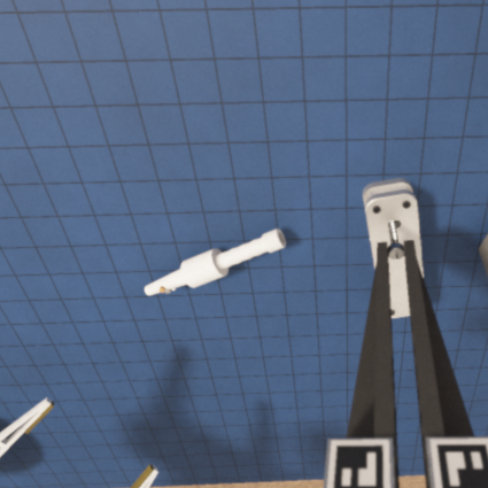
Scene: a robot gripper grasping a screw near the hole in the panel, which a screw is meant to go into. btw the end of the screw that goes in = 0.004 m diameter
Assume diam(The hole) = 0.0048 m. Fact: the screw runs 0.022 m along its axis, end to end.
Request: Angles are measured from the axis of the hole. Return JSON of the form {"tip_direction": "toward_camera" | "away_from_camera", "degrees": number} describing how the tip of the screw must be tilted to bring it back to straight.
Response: {"tip_direction": "away_from_camera", "degrees": 7}
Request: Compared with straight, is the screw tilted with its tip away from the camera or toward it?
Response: It's tilted with its tip toward the camera.
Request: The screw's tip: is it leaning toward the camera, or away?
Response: toward
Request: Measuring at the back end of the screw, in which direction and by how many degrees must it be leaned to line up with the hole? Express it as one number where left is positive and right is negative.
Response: -3°
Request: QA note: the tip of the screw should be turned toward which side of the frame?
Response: Left
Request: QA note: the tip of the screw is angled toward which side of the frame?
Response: Right
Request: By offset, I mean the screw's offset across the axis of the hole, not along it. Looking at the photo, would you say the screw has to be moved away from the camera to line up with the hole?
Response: Yes
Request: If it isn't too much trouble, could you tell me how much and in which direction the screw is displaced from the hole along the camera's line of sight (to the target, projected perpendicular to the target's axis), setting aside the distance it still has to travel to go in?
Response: 2 mm toward the camera
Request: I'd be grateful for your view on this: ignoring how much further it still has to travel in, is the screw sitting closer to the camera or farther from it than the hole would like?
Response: closer
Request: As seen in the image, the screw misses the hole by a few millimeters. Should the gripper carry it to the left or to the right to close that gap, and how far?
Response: To the right, 2 mm
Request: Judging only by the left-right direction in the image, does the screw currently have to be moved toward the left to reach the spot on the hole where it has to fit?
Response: No
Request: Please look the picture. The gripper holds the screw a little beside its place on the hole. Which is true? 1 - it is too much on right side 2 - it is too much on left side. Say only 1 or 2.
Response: 2
